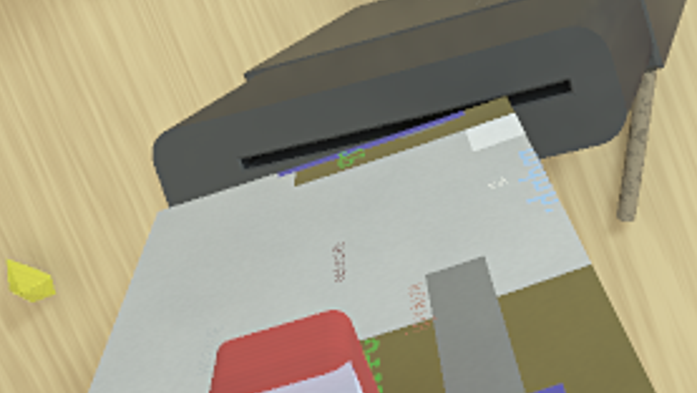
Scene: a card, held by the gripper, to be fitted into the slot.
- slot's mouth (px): (396, 129)
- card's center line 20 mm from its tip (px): (330, 209)
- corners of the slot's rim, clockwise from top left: (242, 159), (563, 81), (567, 93), (246, 169)
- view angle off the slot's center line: 25°
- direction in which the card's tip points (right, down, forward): [0.02, -0.18, 0.98]
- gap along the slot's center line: 9 mm
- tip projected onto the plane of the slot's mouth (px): (352, 139)
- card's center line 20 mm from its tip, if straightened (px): (275, 206)
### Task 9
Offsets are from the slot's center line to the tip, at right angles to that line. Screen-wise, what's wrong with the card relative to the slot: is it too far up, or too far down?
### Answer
It's too far down on the screen.
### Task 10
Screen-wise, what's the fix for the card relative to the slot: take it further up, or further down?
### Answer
Take it further up on the screen.
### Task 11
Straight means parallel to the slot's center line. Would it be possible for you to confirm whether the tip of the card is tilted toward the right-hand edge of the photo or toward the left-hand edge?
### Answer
It is tilted toward the left-hand edge.
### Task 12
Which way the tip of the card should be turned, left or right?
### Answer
It should be turned to the right.
